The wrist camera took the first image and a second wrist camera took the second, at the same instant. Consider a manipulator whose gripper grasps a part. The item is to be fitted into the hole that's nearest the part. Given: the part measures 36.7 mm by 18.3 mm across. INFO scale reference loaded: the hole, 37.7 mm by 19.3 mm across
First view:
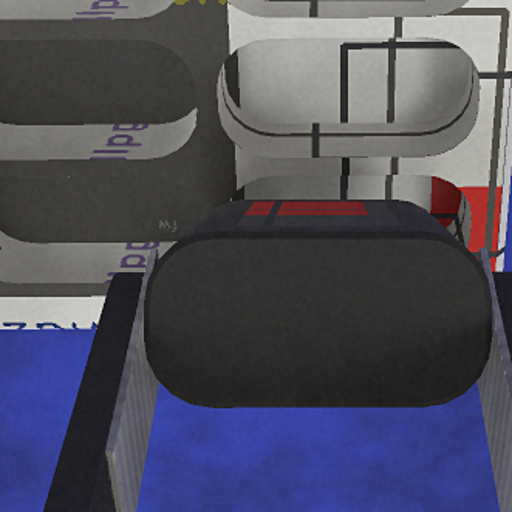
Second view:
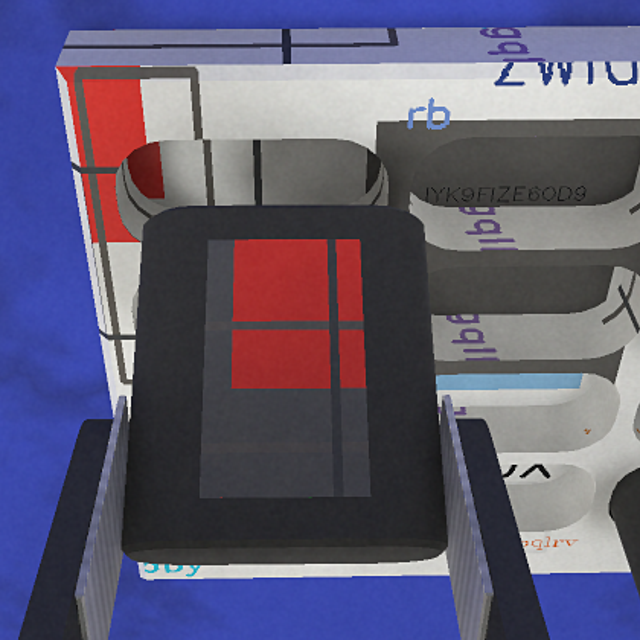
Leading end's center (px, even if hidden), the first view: x=319, y=262
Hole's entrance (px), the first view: x=348, y=229
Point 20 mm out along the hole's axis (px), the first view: x=351, y=315
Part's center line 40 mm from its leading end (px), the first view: x=318, y=319
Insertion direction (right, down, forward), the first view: [-0.01, -0.41, 0.91]
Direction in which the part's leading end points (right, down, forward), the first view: [-0.01, 0.07, 1.00]
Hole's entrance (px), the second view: x=252, y=198
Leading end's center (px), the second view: x=284, y=233
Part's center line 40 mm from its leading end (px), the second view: x=285, y=554
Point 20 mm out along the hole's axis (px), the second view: x=248, y=293
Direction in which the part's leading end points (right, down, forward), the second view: [-0.01, -0.90, 0.45]
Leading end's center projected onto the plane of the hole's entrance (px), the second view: x=283, y=197
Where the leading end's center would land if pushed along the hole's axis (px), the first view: x=319, y=229
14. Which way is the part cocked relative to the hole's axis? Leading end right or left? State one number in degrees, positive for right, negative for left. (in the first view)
-1
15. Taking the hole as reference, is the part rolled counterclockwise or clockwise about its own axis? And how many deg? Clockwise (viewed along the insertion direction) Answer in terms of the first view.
Clockwise, 1°
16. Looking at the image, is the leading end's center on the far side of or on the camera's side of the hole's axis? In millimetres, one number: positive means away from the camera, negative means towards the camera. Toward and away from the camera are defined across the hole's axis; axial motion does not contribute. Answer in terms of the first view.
0.0
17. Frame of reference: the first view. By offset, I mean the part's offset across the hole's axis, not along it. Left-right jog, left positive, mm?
-4.3 mm
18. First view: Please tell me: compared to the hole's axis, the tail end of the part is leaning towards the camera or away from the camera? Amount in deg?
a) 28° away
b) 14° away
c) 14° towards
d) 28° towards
d
